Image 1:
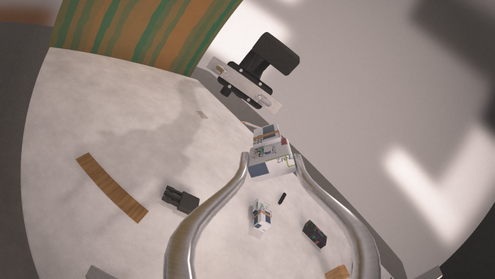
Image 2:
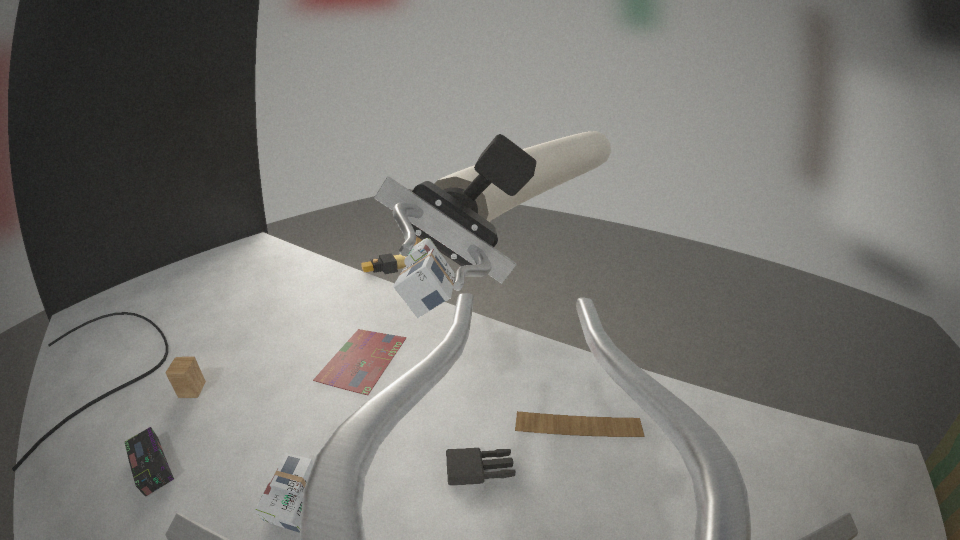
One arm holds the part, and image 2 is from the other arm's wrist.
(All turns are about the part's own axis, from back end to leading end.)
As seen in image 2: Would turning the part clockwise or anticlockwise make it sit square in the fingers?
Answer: Anticlockwise
